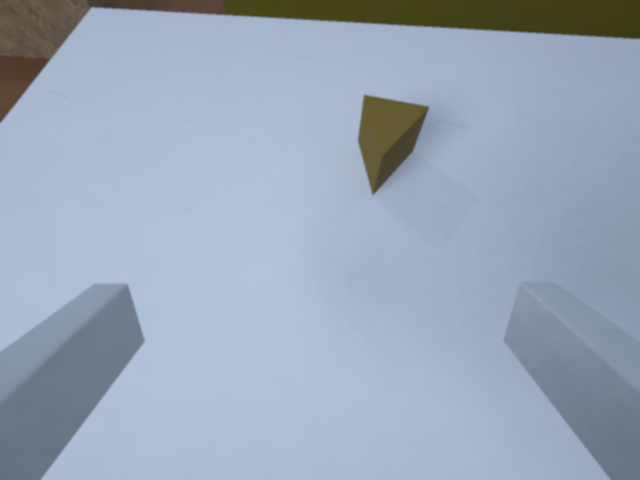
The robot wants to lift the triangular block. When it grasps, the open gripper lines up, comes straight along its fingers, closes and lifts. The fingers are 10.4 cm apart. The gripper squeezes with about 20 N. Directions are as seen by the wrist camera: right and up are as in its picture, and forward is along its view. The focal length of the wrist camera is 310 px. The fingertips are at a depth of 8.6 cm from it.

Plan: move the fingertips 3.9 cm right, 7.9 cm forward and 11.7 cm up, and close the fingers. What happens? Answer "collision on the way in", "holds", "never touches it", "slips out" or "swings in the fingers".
never touches it
